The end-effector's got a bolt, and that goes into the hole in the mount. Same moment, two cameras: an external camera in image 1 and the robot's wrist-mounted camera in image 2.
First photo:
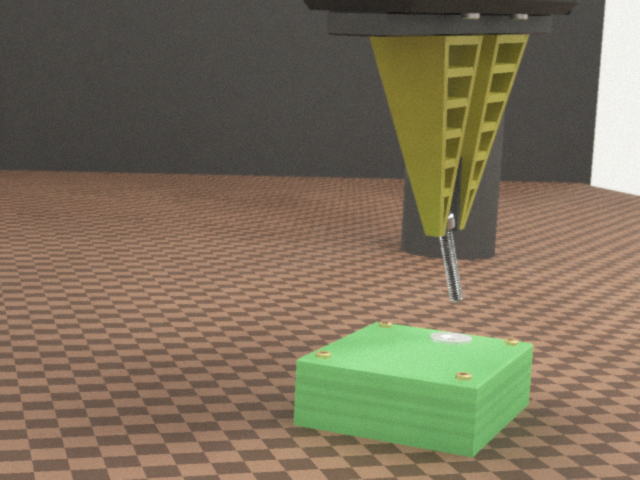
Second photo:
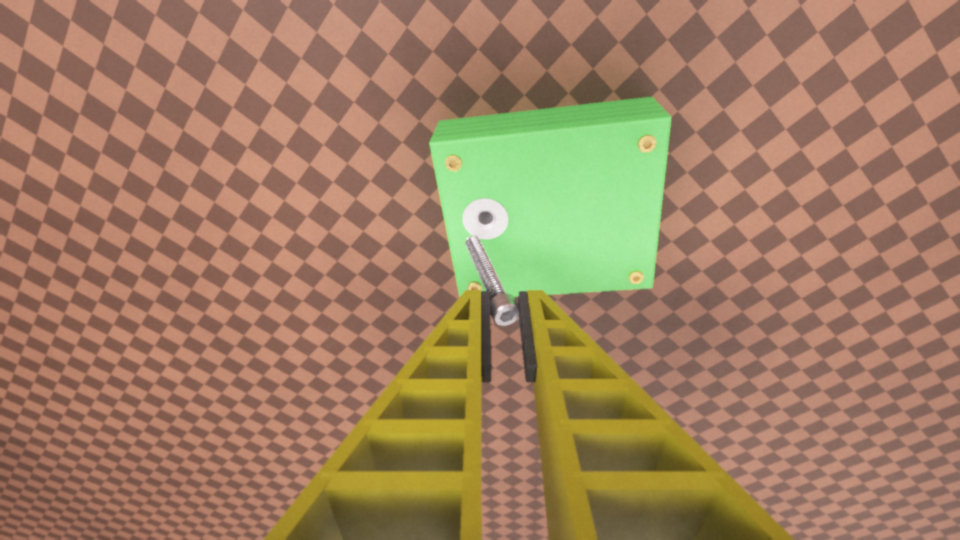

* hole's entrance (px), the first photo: (450, 337)
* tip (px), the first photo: (456, 299)
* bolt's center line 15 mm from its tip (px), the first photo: (449, 254)
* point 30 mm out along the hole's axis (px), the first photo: (457, 238)
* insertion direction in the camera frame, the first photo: [-0.05, 0.99, 0.14]
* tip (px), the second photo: (472, 241)
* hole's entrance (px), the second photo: (485, 219)
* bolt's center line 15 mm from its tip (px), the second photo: (489, 277)
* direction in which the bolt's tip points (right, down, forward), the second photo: [-0.28, -0.61, 0.74]
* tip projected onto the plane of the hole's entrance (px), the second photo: (475, 220)
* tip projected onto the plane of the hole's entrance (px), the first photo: (454, 335)
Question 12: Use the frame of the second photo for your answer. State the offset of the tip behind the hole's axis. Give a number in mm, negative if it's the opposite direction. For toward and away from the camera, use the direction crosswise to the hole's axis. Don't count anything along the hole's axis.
0.6
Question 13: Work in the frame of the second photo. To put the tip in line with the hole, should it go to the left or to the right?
right
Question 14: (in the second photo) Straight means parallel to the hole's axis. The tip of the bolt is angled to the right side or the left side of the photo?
It is angled to the left side.
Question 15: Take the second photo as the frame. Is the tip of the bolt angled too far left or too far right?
Too far left
